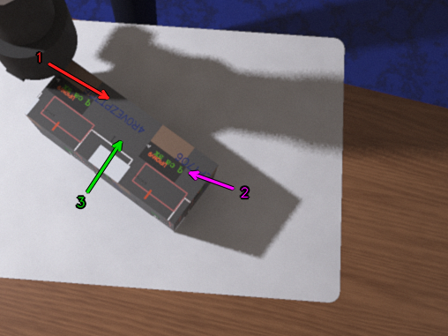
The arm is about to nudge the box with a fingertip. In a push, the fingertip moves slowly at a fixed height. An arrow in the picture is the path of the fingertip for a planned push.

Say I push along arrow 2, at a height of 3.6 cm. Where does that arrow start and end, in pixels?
From [232, 188] to [190, 173]

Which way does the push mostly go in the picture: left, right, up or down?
left

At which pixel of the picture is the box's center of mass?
[123, 148]

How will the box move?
It slides along with almost no turn.
